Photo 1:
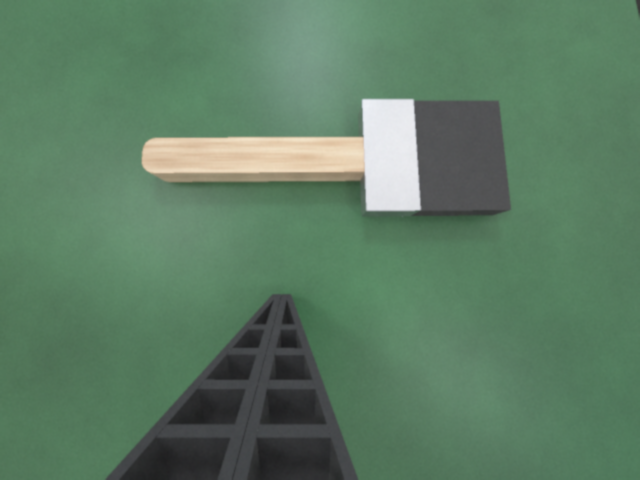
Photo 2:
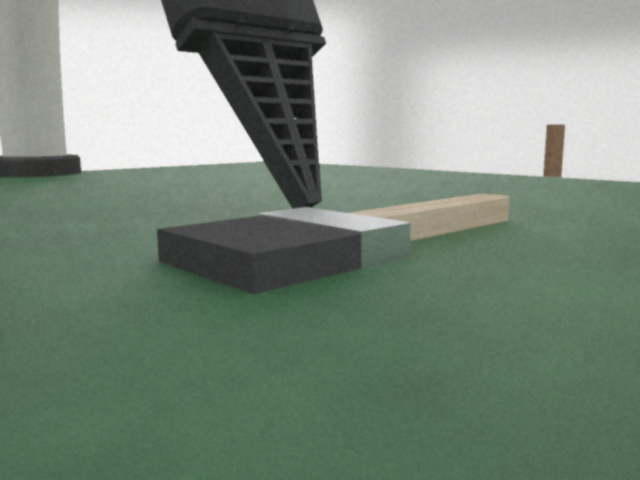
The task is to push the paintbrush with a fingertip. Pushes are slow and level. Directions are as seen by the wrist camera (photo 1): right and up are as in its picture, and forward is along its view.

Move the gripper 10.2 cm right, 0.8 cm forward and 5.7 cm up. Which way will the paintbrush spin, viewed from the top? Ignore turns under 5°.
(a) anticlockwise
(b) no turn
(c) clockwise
a
